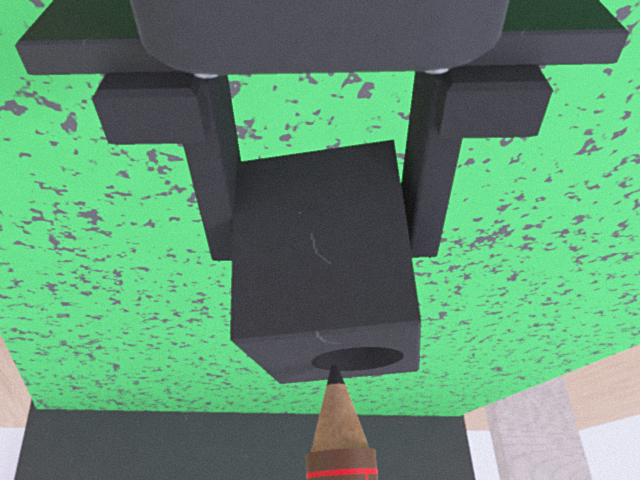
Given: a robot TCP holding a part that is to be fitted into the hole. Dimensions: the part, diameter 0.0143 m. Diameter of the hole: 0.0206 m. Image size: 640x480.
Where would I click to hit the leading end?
[334, 365]
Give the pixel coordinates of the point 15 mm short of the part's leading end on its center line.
[339, 437]
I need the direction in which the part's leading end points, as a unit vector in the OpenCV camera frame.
[-0.06, -0.89, 0.46]
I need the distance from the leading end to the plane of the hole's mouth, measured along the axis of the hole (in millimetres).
0.7
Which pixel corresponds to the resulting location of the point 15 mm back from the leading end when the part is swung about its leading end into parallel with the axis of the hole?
[339, 437]
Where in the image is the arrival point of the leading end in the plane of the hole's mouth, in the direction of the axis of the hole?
[334, 362]
